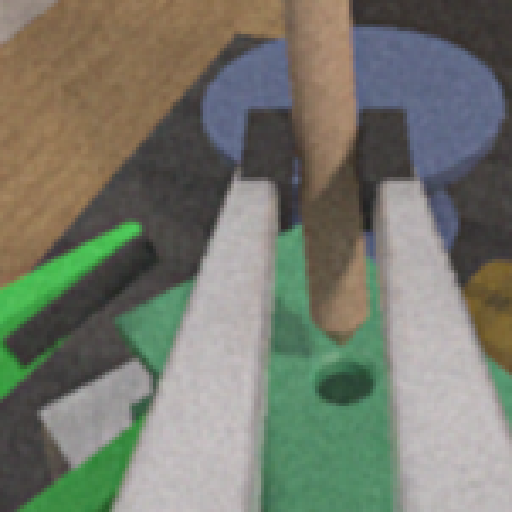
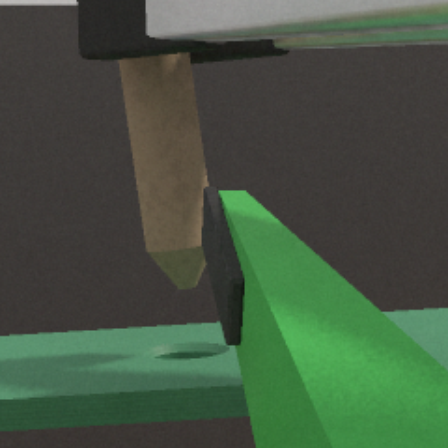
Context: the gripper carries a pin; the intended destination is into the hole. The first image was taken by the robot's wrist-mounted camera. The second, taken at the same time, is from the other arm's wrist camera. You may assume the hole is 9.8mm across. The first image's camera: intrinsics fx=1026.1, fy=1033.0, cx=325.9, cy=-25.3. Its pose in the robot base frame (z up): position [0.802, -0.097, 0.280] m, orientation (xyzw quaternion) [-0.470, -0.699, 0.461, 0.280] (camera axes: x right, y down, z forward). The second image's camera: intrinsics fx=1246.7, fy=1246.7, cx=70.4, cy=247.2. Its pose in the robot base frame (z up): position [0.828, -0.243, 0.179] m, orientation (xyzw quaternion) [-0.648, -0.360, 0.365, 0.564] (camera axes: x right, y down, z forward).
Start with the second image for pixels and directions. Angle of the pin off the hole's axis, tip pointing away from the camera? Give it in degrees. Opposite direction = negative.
-1

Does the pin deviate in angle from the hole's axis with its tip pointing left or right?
Right

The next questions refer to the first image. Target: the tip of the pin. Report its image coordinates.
[341, 341]

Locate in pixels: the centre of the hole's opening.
[343, 377]

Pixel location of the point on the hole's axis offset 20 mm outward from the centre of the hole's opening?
[338, 283]

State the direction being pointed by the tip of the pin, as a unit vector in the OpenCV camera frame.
[0.07, 0.94, 0.34]

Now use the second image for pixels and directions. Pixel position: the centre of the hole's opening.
[186, 350]

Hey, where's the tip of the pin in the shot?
[187, 287]

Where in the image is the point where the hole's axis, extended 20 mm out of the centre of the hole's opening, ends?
[177, 205]

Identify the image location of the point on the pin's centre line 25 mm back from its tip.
[160, 105]

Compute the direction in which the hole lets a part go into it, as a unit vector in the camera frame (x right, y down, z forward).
[0.07, 0.99, 0.10]

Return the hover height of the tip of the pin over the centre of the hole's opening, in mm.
8.8 mm

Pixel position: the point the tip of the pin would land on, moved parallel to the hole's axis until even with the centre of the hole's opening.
[191, 351]

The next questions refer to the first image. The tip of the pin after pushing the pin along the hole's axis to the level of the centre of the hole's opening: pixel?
[342, 381]

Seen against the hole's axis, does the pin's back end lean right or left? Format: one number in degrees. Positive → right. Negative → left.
-1

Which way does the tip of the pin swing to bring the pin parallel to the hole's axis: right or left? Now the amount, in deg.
Left, 1 degree
